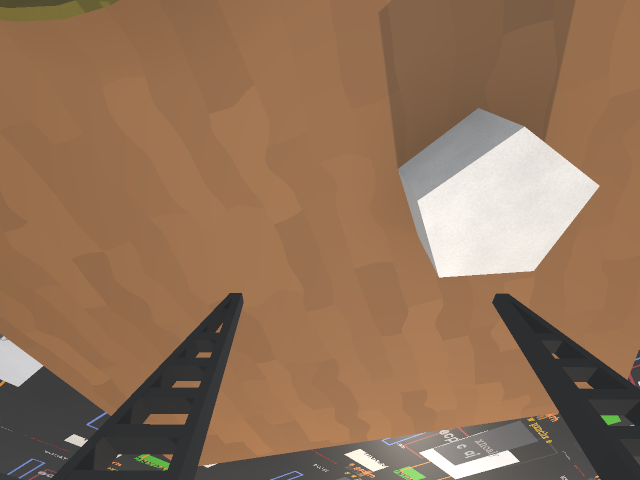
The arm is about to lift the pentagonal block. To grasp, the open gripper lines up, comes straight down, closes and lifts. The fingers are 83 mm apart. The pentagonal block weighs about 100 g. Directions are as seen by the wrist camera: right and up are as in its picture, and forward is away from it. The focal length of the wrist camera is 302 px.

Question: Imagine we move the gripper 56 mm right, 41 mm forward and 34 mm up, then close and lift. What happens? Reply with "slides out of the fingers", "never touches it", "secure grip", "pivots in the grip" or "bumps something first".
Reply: secure grip

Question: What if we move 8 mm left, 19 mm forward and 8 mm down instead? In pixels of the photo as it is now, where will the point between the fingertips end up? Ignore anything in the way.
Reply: (341, 309)

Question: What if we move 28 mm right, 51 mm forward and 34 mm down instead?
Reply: (408, 347)

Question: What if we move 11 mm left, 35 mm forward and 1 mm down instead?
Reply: (331, 284)

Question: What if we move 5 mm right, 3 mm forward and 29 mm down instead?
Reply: (380, 380)

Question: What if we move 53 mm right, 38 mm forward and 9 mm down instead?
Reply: (472, 302)

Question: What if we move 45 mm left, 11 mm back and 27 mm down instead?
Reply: (220, 396)

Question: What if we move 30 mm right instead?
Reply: (459, 297)

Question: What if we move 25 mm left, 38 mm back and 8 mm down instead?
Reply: (278, 371)
